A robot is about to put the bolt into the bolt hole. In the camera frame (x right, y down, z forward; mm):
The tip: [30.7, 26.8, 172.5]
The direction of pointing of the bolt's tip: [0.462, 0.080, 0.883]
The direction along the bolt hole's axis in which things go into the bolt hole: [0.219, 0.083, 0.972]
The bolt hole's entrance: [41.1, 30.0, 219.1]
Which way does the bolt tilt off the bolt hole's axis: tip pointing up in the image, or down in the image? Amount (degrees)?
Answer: 0°

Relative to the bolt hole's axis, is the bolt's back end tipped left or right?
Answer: Left

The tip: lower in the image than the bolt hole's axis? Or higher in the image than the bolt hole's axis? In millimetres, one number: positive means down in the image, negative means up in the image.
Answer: 0.8
